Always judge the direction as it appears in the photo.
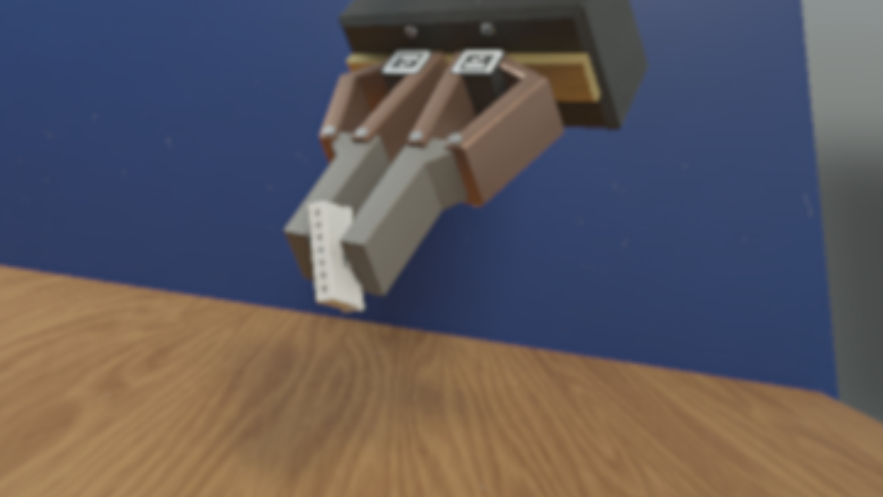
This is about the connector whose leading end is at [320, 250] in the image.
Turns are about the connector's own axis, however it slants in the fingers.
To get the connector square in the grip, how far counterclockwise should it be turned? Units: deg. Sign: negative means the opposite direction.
-17
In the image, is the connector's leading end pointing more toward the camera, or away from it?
Toward
